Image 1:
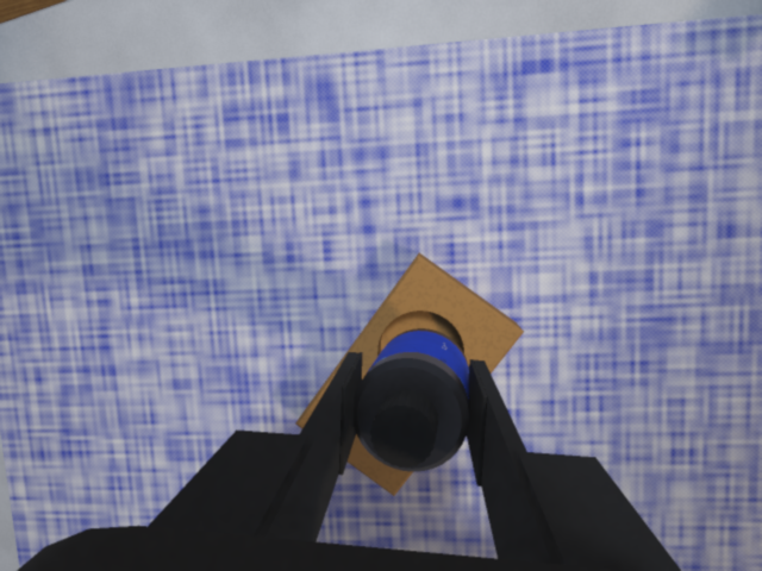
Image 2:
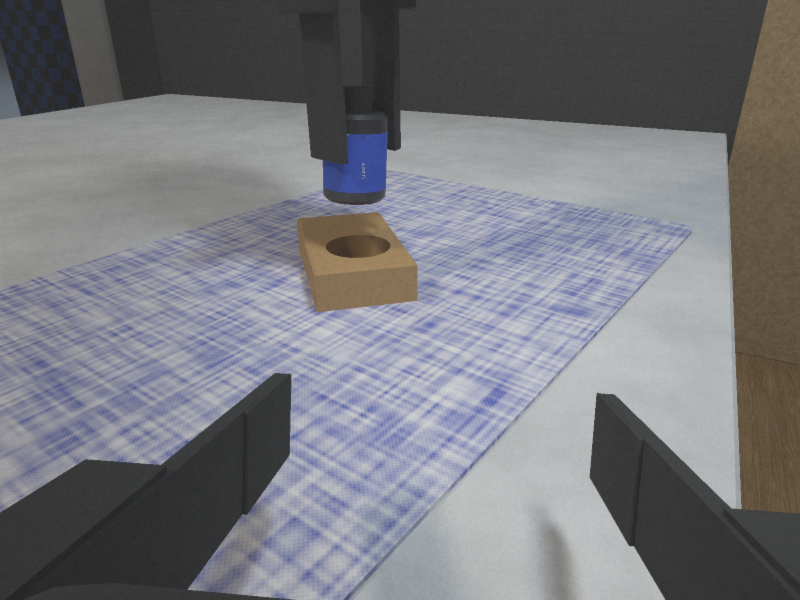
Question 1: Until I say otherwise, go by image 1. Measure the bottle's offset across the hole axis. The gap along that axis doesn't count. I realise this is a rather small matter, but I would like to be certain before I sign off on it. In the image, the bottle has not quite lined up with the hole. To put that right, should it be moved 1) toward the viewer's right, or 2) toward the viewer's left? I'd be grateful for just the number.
2

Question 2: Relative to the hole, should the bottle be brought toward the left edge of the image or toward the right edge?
It should be brought toward the left edge.

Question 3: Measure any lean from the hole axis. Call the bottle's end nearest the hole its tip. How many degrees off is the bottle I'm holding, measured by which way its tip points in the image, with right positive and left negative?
4°
